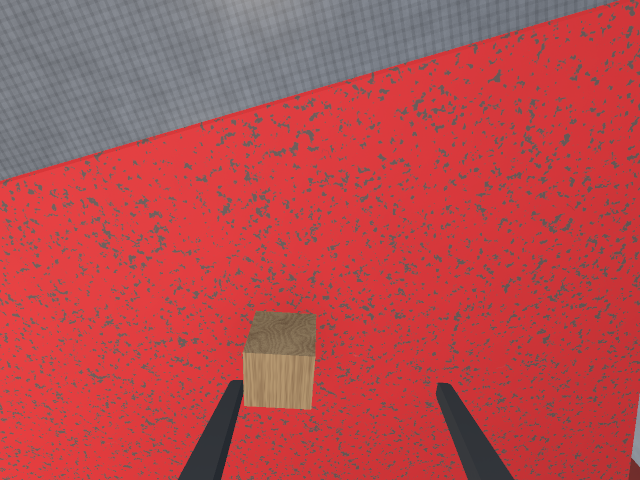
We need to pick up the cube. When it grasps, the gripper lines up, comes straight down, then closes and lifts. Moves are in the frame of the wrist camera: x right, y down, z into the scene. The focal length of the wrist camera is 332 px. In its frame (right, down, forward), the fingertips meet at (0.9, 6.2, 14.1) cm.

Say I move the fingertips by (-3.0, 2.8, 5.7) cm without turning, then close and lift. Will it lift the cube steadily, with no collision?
No.

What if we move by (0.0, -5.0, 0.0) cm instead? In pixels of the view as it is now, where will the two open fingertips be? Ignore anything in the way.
(243, 266) and (436, 269)

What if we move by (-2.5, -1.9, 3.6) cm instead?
(211, 319) and (365, 321)

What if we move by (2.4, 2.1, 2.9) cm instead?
(303, 400) and (464, 403)

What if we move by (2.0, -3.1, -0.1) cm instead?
(290, 312) and (485, 315)

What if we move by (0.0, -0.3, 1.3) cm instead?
(249, 367) and (426, 369)

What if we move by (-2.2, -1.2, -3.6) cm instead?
(145, 398) and (405, 401)

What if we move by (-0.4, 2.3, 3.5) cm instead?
(251, 399) and (406, 401)

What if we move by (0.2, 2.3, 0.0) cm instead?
(248, 438) and (442, 441)
